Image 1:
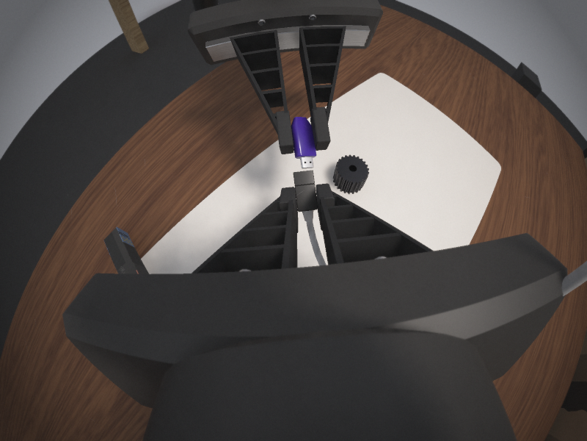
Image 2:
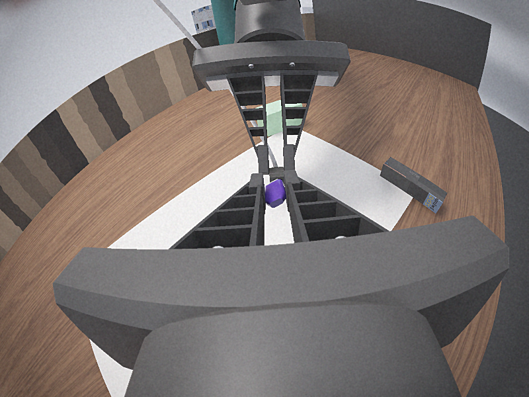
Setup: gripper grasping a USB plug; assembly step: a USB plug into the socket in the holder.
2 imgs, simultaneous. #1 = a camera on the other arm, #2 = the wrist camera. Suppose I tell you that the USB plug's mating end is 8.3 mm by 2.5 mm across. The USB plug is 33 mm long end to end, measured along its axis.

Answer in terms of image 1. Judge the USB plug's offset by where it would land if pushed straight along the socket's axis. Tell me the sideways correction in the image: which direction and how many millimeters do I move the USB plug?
Left, 3 mm
